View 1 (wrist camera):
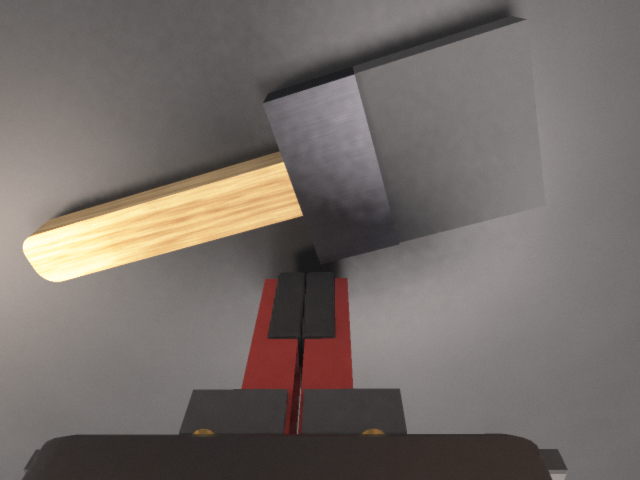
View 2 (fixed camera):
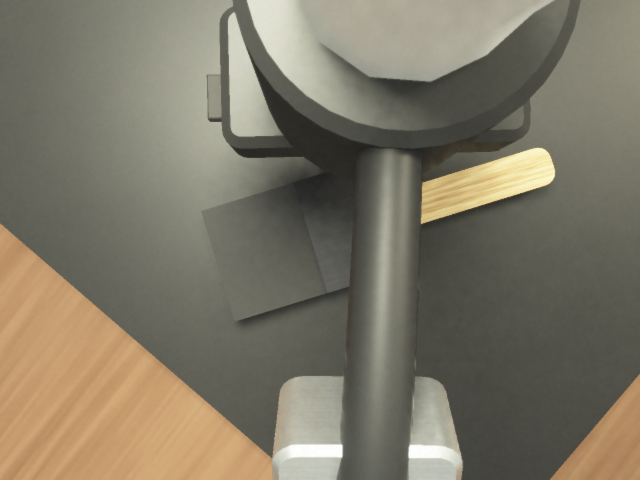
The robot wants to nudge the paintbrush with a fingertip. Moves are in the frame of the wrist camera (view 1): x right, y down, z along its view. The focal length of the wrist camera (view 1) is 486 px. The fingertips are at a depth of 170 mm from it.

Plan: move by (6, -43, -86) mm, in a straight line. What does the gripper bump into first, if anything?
The paintbrush

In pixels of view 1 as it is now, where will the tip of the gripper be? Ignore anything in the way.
(326, 105)

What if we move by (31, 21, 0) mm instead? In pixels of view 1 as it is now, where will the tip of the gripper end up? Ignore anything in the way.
(395, 358)

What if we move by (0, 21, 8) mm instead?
(308, 353)

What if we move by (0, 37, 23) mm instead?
(309, 383)

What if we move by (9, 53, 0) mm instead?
(332, 449)
